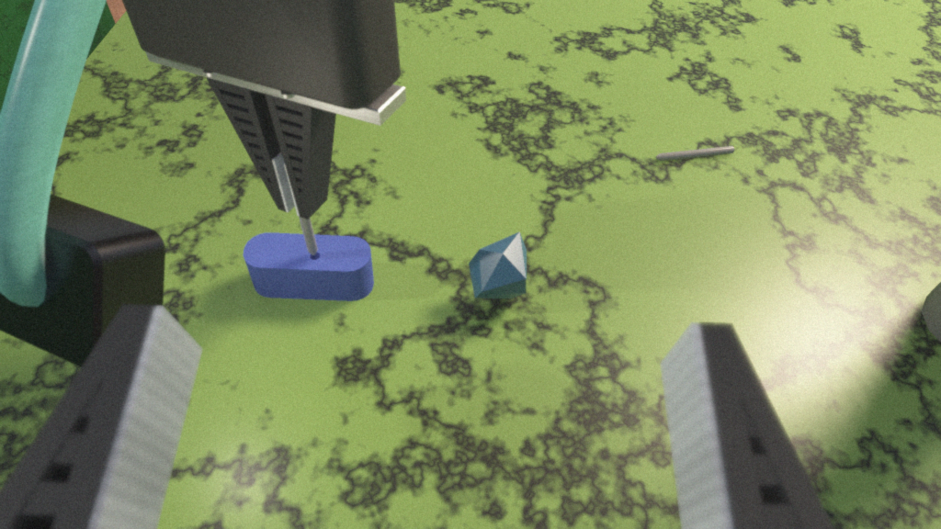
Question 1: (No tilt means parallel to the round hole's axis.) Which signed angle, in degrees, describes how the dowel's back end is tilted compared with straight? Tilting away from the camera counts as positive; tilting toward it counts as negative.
+5.9°
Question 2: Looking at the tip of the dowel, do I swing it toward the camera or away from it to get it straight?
Away
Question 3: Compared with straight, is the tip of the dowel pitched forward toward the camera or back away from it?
The tip is pitched forward toward the camera.
